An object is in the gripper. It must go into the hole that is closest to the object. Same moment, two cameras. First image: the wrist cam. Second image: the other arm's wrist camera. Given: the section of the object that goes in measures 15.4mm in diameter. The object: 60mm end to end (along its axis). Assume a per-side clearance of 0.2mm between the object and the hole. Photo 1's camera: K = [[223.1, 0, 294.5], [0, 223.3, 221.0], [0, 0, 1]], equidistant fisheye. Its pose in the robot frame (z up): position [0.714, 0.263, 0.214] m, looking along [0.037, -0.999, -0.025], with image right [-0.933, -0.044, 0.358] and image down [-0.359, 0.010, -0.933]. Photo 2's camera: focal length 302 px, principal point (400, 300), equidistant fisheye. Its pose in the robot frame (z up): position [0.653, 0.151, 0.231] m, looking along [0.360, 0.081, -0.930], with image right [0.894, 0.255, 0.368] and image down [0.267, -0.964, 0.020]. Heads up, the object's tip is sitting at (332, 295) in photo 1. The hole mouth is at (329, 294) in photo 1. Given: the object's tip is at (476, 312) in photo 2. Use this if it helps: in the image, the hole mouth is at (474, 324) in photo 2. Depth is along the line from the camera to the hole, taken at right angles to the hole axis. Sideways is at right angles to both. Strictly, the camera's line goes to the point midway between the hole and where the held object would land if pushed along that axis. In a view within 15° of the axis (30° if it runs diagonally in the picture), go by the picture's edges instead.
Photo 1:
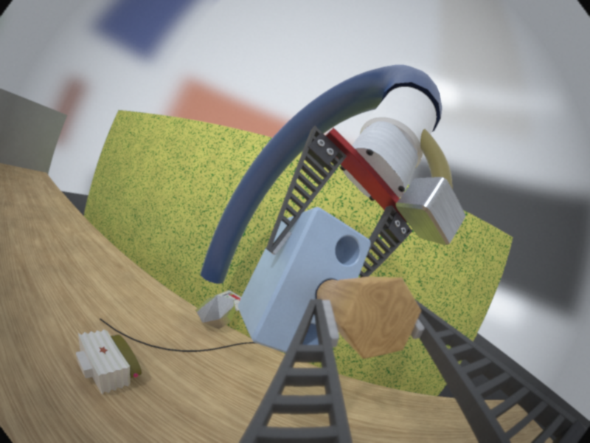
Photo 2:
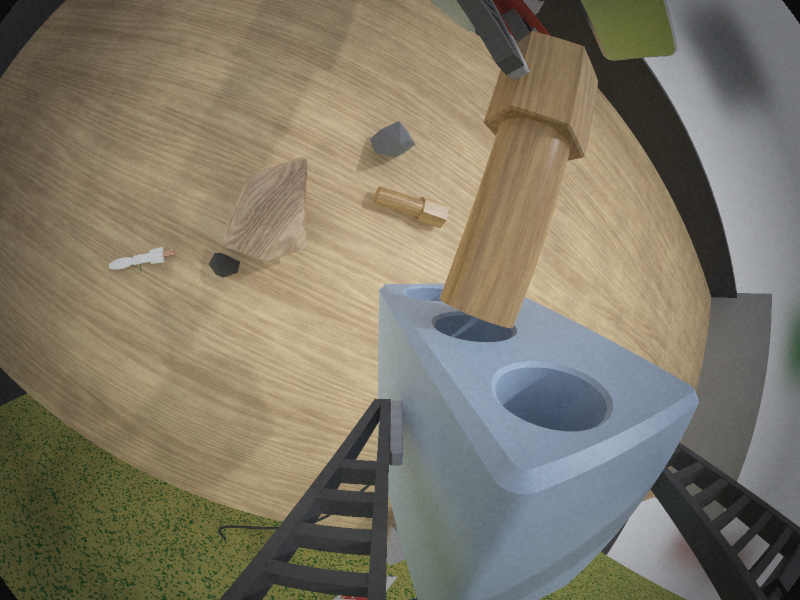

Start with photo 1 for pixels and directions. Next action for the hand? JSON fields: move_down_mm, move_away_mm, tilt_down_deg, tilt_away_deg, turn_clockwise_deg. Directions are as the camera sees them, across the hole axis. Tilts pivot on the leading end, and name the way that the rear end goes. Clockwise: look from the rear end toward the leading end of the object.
{"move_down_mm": 0.1, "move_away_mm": 0.0, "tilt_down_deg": -1, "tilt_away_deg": 18, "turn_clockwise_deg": 0}
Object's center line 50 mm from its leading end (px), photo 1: (369, 312)
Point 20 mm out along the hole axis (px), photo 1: (352, 302)
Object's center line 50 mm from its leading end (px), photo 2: (545, 94)
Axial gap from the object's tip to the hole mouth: 2.5 mm
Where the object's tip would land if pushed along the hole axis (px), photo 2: (474, 324)
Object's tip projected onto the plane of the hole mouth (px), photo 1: (329, 294)
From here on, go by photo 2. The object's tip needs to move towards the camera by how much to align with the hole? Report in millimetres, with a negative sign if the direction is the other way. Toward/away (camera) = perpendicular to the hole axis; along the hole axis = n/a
0.0
